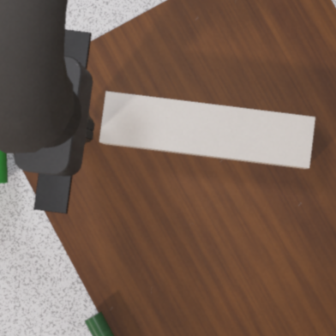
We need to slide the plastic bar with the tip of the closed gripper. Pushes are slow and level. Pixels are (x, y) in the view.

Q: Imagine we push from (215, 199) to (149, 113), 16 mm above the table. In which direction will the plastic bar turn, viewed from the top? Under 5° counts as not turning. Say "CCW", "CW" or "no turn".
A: CW
